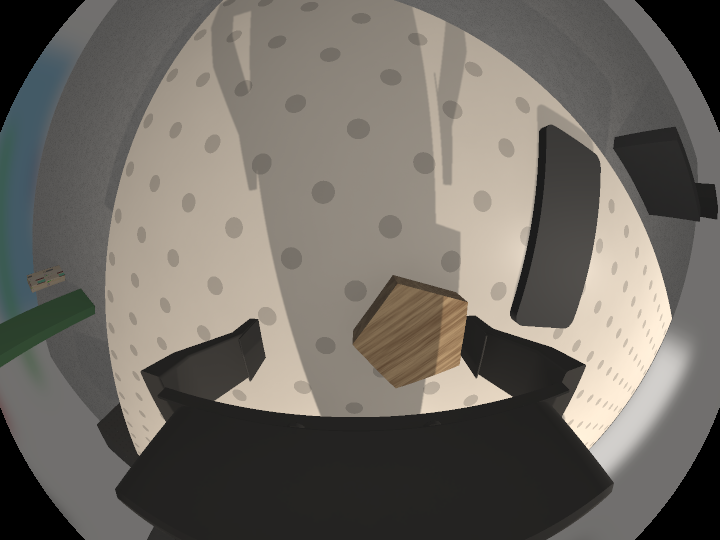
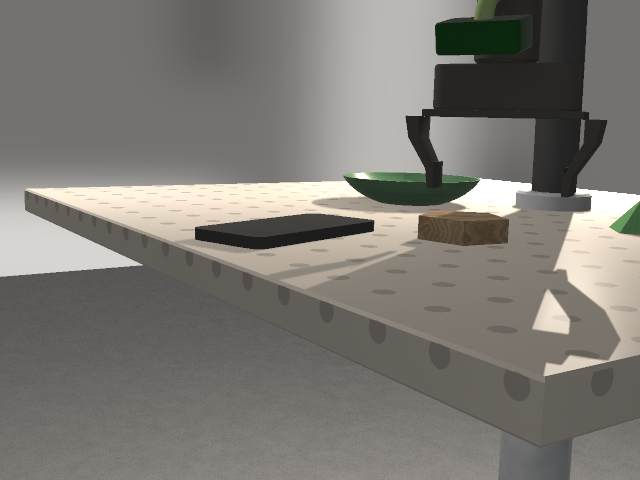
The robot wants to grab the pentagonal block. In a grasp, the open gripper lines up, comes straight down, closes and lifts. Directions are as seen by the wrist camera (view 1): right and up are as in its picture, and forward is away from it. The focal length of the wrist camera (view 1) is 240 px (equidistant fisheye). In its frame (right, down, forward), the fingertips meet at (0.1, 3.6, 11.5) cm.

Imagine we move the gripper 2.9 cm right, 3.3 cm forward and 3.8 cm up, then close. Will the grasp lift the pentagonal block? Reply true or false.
false
